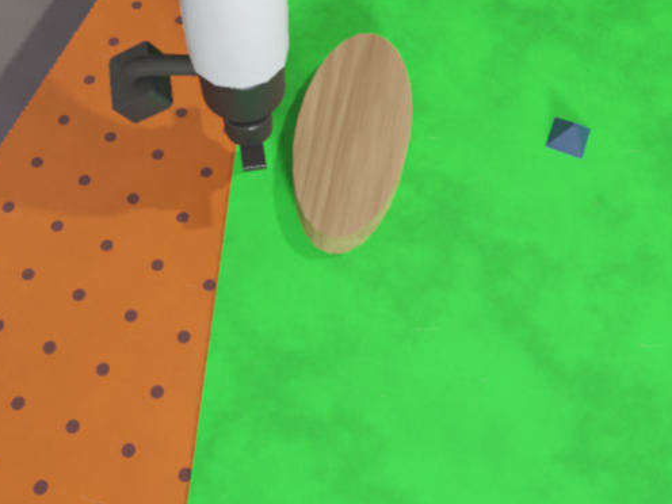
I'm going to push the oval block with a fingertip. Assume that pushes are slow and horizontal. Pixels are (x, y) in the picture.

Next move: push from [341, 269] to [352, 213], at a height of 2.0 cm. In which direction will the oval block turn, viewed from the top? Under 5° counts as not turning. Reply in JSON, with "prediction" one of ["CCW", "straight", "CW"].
{"prediction": "straight"}
